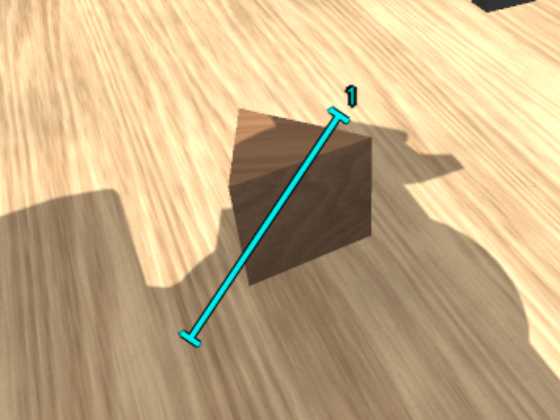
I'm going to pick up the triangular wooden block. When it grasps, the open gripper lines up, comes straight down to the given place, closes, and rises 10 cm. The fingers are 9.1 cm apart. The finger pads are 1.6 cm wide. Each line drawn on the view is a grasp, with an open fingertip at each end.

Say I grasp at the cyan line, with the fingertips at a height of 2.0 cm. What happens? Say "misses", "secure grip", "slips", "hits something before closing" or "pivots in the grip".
secure grip
